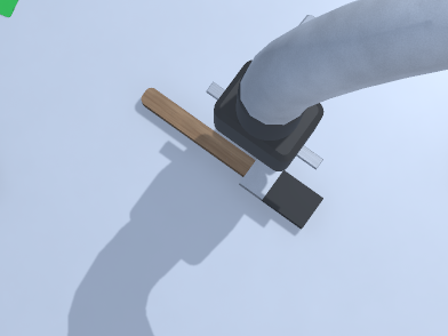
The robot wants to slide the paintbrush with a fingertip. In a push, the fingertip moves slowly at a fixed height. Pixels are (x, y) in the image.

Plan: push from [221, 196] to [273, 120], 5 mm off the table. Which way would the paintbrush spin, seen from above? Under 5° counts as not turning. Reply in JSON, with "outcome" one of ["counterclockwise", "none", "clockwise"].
{"outcome": "counterclockwise"}
